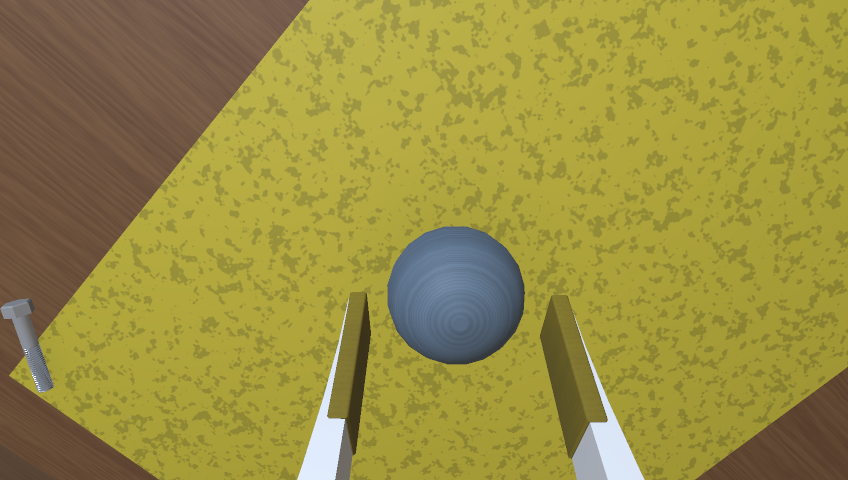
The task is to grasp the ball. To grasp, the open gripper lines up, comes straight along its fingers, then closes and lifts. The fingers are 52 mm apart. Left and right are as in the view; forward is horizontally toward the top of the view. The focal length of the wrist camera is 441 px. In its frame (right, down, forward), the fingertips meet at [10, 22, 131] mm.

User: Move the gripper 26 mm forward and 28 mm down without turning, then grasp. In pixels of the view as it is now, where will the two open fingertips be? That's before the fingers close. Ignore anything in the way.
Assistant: [376, 207] and [527, 209]

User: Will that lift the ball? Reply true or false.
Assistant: false
